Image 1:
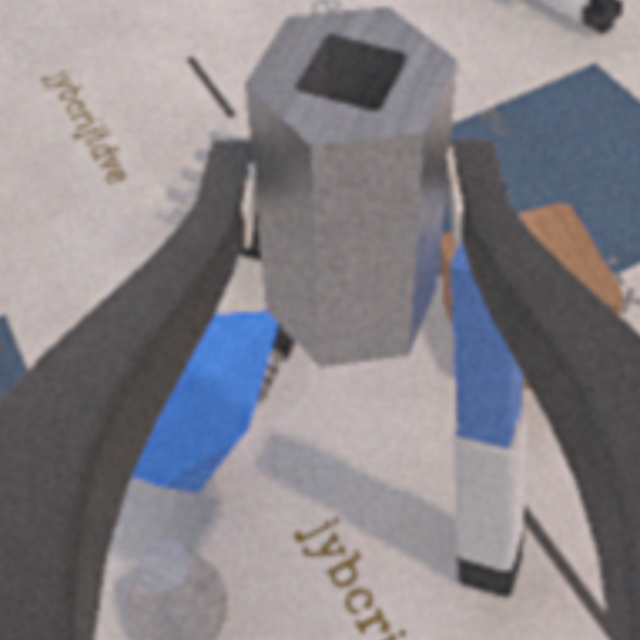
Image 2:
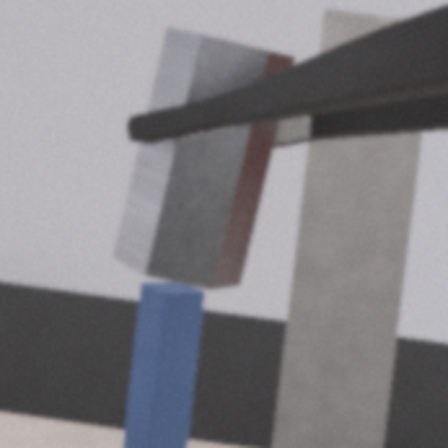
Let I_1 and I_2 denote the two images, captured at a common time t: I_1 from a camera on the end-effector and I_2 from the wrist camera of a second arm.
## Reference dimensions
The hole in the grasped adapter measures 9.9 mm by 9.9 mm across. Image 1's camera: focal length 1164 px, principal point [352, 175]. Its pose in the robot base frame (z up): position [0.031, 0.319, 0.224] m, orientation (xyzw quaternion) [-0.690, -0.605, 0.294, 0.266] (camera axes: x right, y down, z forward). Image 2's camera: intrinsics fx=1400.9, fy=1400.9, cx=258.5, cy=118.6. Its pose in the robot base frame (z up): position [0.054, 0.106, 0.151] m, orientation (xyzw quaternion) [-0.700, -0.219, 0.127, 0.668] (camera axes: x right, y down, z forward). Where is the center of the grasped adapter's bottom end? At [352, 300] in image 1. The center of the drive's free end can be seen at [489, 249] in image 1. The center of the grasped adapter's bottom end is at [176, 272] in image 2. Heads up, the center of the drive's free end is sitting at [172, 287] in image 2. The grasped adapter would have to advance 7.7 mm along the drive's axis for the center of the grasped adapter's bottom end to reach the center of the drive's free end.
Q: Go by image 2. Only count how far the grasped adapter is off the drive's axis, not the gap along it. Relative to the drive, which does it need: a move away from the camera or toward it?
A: away

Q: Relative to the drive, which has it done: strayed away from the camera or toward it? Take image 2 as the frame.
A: toward

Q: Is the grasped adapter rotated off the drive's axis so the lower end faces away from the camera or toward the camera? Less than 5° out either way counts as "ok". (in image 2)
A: ok

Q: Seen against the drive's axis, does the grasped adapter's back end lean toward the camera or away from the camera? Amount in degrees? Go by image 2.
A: Away, 0.9°

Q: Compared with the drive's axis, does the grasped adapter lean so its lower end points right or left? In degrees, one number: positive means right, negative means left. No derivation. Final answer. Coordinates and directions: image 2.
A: -6.9

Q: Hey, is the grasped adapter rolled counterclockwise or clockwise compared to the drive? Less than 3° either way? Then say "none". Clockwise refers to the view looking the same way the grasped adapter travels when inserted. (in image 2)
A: none
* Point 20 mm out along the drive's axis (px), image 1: [488, 150]
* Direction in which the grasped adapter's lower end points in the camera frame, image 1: [0.00, 0.66, 0.75]
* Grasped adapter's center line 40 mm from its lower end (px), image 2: [228, 54]
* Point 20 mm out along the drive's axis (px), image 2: [184, 187]
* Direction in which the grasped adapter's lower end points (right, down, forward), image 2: [-0.23, 0.97, 0.05]
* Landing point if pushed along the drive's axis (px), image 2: [171, 315]
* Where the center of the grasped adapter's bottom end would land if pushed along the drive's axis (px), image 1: [356, 336]

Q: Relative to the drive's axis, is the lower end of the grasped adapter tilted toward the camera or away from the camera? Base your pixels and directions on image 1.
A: Away

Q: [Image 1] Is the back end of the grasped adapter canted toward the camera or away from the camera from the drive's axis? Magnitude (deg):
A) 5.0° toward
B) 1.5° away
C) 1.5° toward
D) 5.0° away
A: A
